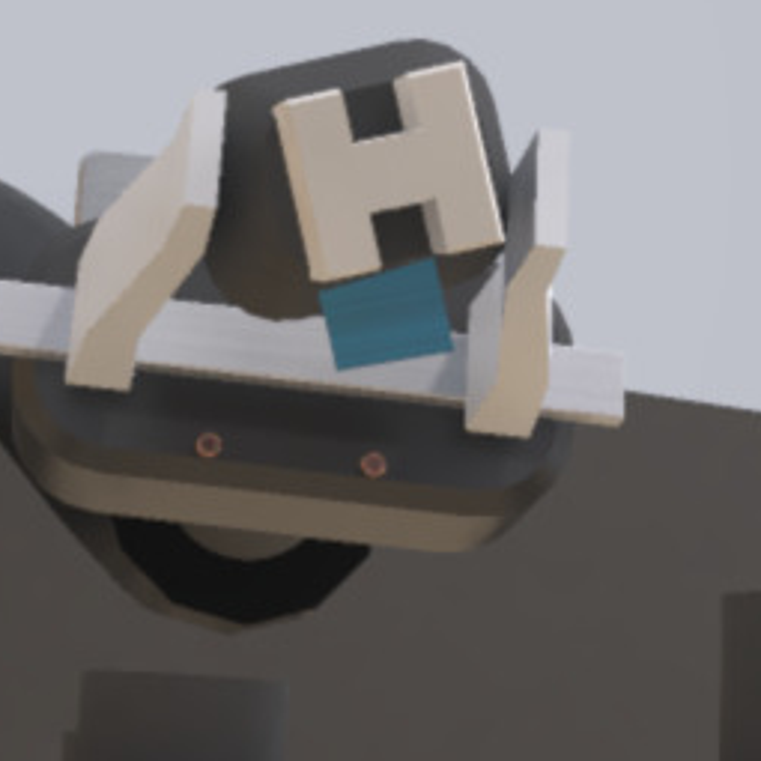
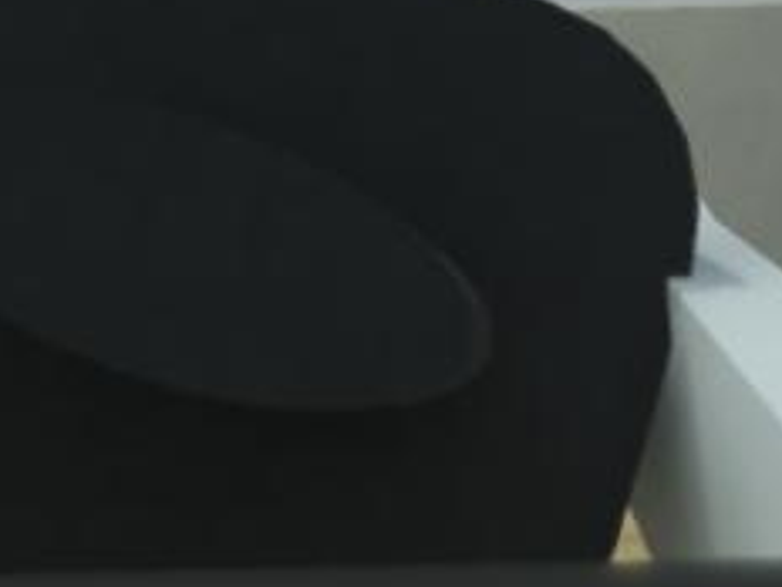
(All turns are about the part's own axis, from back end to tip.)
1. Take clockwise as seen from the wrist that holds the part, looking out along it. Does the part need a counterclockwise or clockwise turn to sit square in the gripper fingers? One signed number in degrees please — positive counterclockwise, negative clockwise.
+19

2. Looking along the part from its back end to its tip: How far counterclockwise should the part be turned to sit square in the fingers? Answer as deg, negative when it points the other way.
+19
